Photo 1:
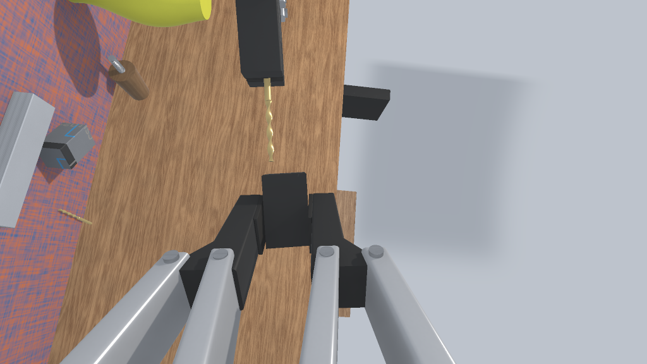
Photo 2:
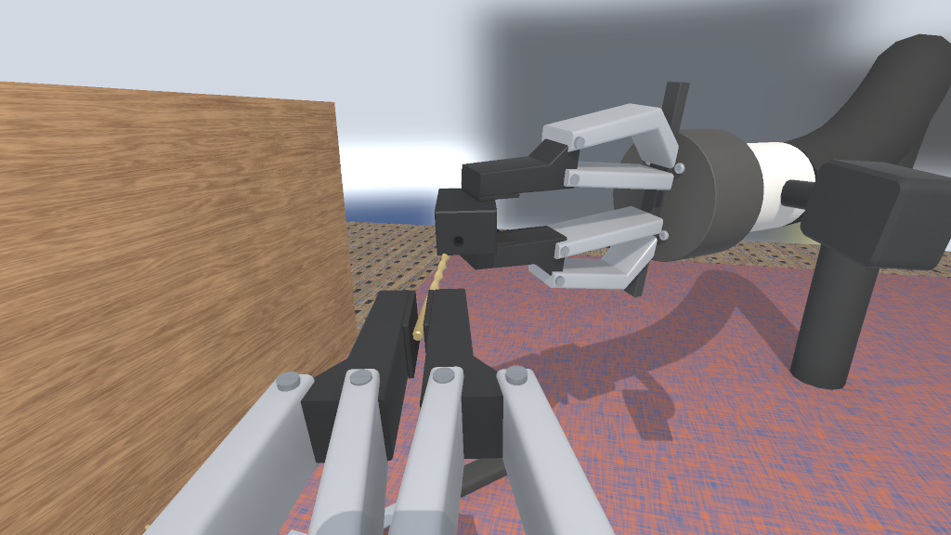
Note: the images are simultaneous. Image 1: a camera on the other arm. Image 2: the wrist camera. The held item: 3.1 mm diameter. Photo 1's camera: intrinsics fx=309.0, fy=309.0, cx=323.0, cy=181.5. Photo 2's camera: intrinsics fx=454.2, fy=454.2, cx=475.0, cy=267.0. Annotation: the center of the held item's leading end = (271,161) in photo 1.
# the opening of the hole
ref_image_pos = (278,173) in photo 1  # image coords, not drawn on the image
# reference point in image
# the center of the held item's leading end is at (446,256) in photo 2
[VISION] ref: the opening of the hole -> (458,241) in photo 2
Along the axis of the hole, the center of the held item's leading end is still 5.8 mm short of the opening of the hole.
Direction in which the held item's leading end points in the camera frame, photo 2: [0.10, -0.45, 0.89]
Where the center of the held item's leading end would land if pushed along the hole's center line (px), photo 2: (446,250)
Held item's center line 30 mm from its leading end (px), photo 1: (268,98)
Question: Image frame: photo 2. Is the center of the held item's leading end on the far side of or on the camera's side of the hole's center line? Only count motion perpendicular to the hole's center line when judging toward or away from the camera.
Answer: Far side
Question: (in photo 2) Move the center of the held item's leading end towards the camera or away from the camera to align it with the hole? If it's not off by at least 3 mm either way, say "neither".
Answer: Towards
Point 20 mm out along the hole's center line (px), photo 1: (275,129)
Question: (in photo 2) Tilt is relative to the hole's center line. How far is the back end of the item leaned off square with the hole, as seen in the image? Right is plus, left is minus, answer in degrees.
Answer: -6°
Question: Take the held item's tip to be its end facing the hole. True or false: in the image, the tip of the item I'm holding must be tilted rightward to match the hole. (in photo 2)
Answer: False
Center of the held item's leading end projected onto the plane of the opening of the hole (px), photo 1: (272,173)
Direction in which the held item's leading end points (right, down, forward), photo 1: [0.06, 1.00, -0.06]
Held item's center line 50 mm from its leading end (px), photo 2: (418,332)
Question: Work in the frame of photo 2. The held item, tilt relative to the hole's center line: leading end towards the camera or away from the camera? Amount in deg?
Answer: Towards, 1°
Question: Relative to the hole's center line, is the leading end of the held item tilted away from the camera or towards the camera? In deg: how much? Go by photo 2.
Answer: Towards, 1°
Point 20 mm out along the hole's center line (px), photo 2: (457,264)
